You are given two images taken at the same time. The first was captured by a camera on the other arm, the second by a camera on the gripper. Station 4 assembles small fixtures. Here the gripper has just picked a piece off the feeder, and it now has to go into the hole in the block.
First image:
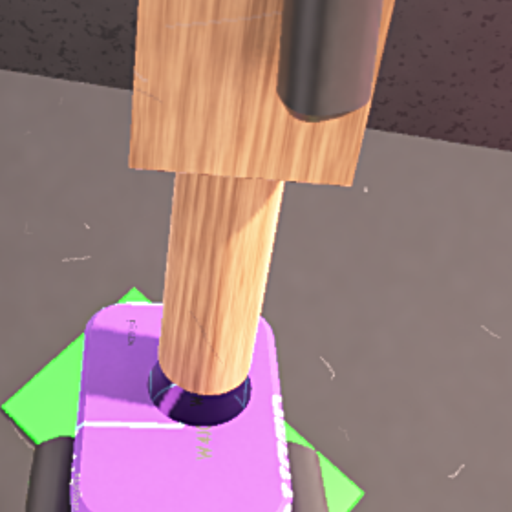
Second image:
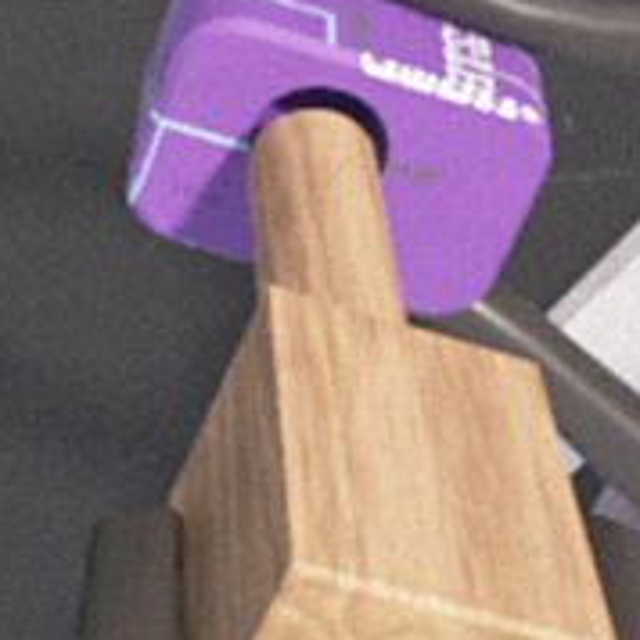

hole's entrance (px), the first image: (199, 385)
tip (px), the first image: (204, 356)
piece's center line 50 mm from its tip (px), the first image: (251, 19)
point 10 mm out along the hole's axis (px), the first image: (203, 328)
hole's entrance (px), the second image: (318, 147)
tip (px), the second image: (311, 165)
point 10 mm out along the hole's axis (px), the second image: (318, 206)
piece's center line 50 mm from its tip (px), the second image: (362, 535)
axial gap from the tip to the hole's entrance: 4.3 mm
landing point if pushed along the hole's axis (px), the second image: (311, 140)
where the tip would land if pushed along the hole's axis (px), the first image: (202, 380)
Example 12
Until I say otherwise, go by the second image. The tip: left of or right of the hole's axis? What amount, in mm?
left, 0.7 mm
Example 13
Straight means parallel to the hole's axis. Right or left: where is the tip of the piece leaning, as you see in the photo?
left
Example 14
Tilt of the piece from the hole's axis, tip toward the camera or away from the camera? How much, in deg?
away, 1.1°
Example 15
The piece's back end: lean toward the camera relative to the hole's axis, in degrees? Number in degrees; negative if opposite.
1.1
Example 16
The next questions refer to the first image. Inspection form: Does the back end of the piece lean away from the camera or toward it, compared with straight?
The back end leans 3.7° toward the camera.
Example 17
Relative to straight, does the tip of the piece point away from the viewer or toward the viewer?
away
